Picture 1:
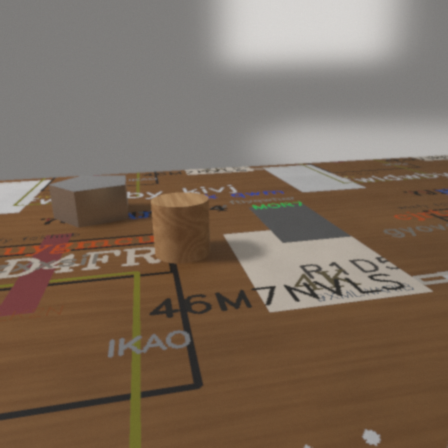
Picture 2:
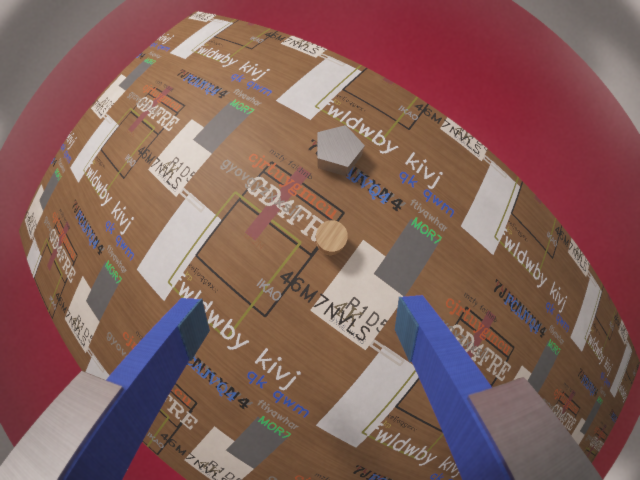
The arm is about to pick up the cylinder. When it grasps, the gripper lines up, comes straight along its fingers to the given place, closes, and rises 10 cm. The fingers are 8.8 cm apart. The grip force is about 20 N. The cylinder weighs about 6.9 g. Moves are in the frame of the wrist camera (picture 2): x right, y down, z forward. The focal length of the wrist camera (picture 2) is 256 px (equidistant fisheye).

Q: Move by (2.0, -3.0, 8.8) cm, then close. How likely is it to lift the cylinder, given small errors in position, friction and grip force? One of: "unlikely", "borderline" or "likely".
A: borderline

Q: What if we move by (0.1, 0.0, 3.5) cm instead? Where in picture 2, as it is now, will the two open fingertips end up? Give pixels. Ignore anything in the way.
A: (232, 299) and (381, 296)

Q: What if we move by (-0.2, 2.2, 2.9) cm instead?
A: (227, 336) and (377, 335)
